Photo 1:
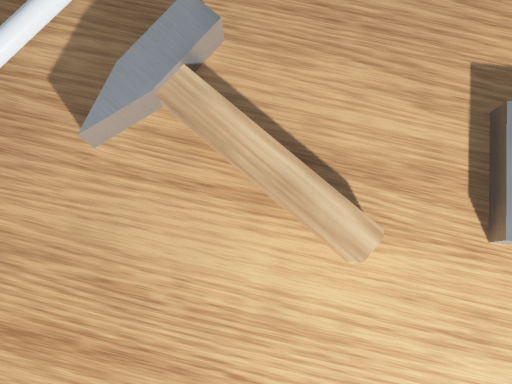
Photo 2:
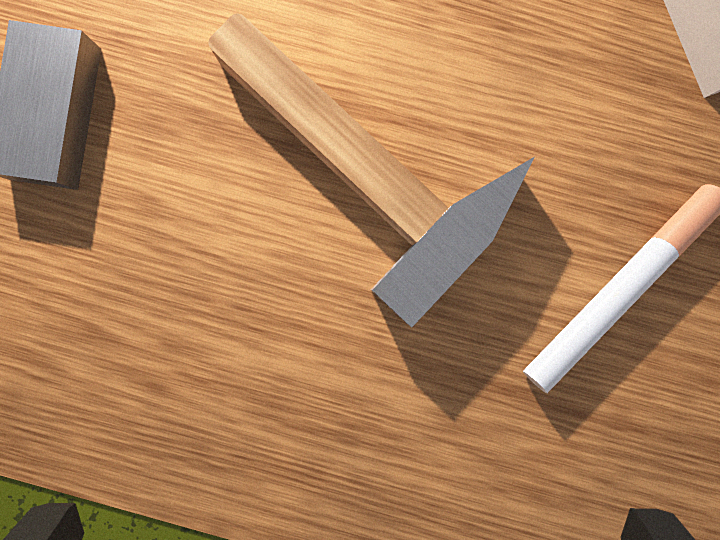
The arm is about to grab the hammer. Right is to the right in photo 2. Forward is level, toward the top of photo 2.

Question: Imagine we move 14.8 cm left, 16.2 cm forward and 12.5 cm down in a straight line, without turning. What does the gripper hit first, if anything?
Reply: Nothing
